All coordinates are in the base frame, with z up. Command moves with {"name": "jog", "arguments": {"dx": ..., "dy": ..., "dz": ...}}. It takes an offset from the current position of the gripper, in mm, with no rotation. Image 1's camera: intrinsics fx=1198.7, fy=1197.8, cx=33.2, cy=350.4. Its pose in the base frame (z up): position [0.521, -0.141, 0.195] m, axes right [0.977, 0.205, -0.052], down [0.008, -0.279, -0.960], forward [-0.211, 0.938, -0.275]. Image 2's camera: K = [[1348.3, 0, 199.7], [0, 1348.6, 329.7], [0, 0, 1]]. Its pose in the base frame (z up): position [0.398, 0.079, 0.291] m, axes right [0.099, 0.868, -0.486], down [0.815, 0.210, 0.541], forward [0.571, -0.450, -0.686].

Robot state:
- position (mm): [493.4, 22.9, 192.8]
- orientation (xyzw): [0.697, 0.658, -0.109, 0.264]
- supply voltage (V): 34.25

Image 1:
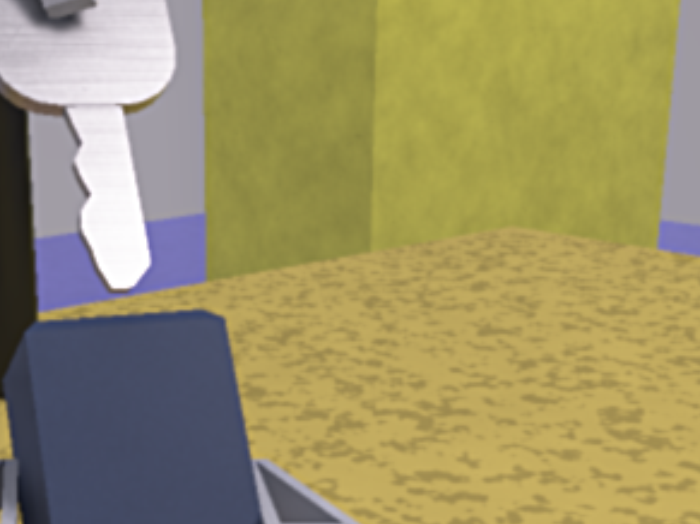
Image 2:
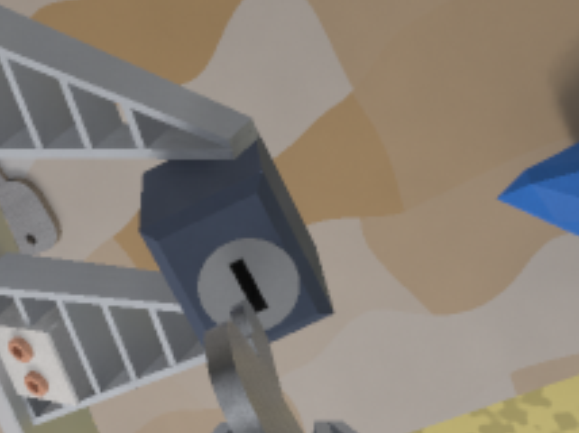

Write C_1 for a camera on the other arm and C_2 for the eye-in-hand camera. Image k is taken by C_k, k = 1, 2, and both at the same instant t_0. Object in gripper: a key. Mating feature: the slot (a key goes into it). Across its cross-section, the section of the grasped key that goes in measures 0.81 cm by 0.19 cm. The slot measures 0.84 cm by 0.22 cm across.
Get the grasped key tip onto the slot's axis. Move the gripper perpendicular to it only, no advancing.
{"name": "jog", "arguments": {"dx": -1.1, "dy": 0.6, "dz": -0.6}}
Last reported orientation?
[0.697, 0.658, -0.109, 0.264]
